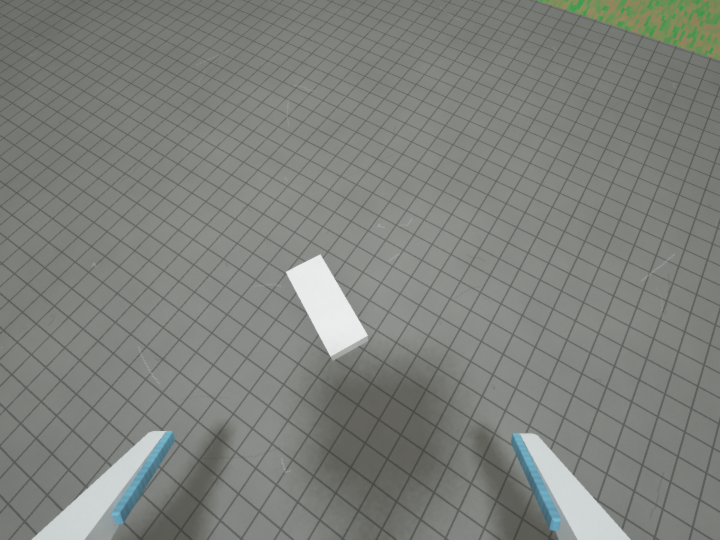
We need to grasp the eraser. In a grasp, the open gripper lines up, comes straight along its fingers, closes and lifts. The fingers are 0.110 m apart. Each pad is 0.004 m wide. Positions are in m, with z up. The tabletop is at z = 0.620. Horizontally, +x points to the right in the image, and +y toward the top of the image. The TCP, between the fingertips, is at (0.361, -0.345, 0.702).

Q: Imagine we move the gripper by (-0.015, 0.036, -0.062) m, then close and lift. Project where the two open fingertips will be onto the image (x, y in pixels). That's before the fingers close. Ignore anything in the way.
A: (218, 361) and (429, 361)

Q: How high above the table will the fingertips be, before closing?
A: 0.020 m

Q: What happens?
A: The fingers miss it, and close on air.
